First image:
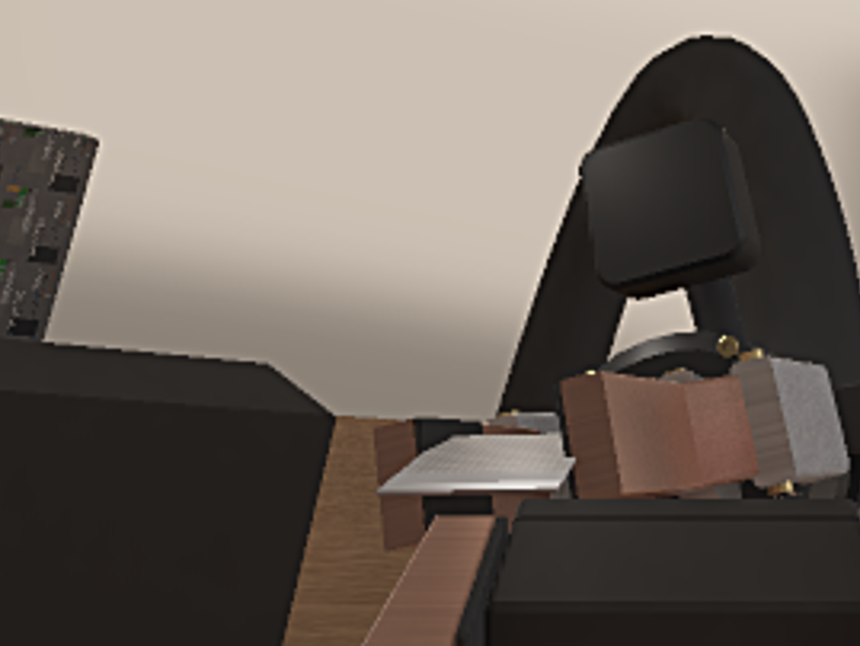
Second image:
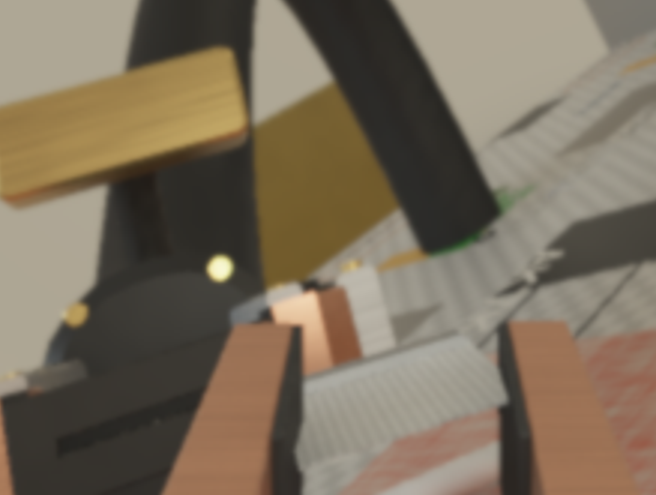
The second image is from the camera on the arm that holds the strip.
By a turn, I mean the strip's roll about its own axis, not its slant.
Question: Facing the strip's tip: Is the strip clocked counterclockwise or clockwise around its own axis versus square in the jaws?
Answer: Clockwise
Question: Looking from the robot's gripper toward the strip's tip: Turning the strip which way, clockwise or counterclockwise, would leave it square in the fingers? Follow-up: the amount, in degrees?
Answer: 14° clockwise
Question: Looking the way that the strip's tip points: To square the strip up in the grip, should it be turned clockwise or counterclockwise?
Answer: Clockwise
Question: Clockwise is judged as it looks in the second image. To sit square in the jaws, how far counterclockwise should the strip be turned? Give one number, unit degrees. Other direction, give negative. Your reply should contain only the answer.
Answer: -14
